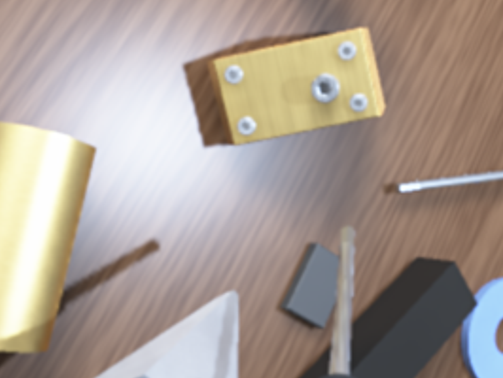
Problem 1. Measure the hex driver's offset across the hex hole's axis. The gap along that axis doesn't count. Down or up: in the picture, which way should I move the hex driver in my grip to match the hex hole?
up

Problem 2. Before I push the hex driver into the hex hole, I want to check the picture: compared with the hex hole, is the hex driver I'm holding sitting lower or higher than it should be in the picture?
lower

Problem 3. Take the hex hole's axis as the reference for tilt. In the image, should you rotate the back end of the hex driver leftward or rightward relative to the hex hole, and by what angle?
Leftward, 3°

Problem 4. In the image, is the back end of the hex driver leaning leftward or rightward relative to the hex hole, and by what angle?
Rightward, 3°

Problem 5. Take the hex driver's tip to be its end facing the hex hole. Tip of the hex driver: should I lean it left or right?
Right.

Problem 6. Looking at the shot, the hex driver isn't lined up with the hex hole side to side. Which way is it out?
Right

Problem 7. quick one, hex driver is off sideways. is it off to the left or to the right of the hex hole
to the right

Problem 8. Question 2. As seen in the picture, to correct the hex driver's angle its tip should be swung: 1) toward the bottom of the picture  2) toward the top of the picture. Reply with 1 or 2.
1

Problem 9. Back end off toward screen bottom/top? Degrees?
Toward screen bottom, 12°

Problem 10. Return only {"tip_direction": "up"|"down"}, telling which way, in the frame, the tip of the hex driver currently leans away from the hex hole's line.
{"tip_direction": "up"}
